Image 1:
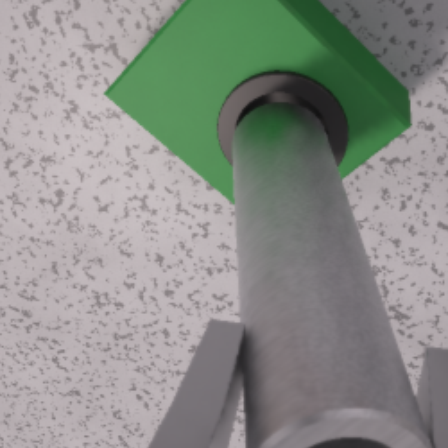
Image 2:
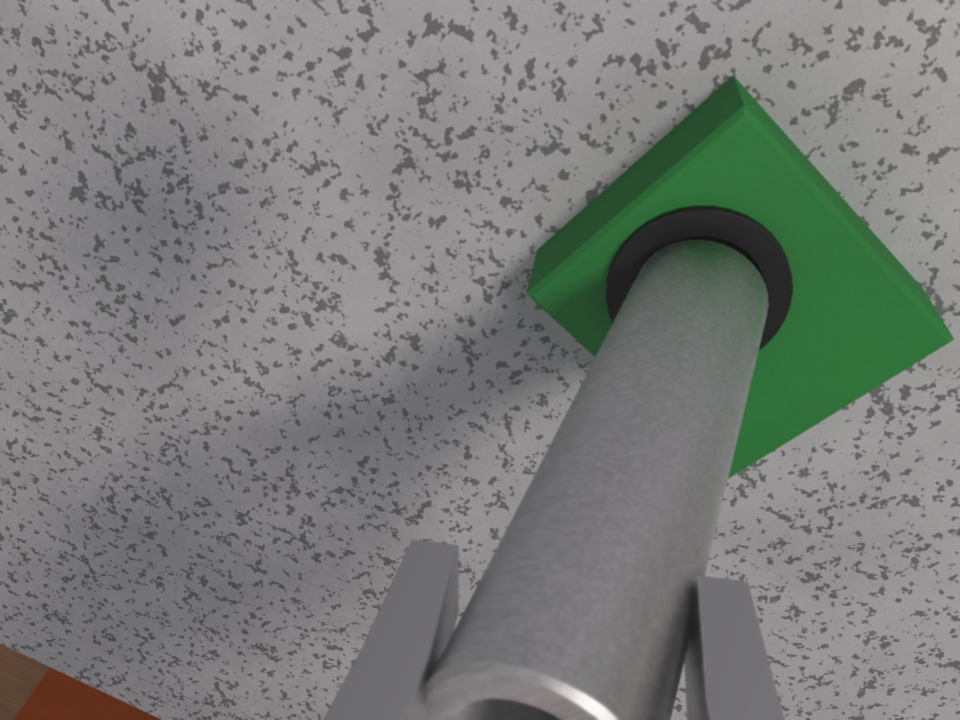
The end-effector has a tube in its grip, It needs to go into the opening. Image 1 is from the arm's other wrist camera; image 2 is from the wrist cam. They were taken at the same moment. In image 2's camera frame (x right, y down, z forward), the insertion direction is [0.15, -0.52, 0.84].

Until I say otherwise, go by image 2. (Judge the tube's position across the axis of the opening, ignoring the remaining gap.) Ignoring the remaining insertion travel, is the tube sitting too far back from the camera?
No.
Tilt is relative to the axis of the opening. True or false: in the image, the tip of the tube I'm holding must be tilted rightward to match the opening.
False
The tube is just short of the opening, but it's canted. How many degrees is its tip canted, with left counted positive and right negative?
-13°
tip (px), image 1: [279, 146]
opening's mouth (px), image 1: [281, 135]
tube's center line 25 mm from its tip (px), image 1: [286, 183]
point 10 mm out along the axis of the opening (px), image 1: [277, 150]
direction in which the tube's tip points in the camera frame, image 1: [-0.07, -0.49, 0.87]
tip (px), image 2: [699, 300]
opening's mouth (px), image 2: [697, 296]
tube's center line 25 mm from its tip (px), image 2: [679, 354]
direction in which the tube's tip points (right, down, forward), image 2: [0.37, -0.52, 0.77]
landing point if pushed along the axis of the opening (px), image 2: [698, 291]
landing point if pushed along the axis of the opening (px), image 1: [281, 139]
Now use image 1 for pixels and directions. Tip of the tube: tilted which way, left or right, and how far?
12° to the left
